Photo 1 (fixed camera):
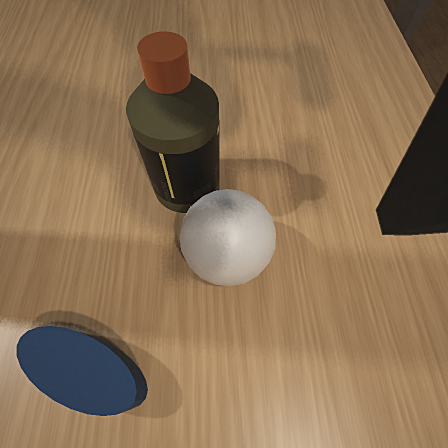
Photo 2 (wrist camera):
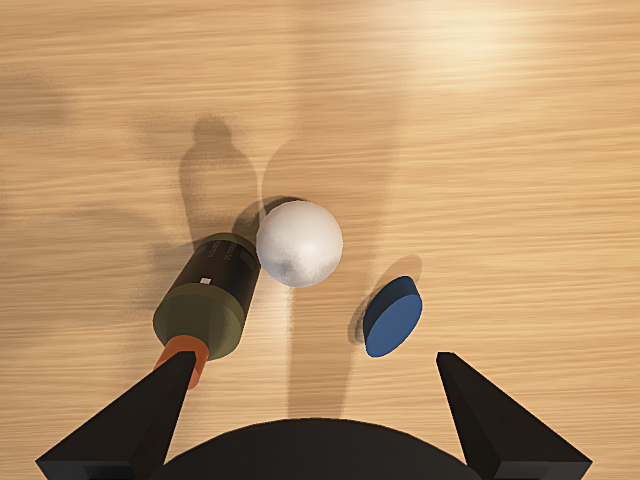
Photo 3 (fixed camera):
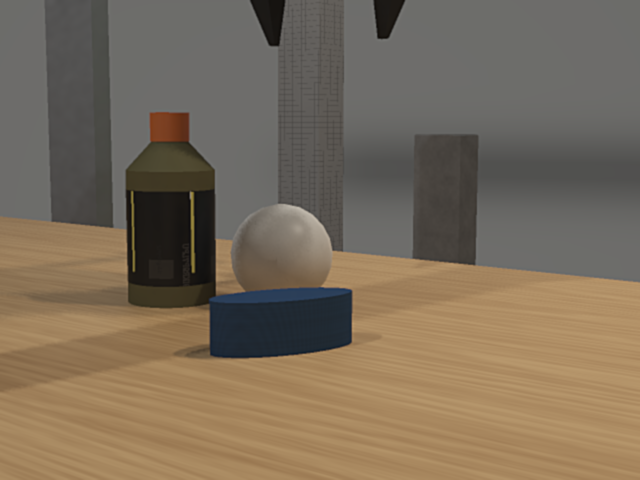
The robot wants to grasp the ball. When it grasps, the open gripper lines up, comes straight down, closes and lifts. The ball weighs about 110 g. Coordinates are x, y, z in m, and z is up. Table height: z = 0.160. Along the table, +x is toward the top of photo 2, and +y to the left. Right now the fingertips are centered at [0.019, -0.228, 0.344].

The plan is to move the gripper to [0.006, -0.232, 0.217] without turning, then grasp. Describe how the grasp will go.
It slips out of the fingers as they lift.

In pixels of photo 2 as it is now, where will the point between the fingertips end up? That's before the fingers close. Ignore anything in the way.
[324, 237]

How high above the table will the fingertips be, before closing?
0.057 m
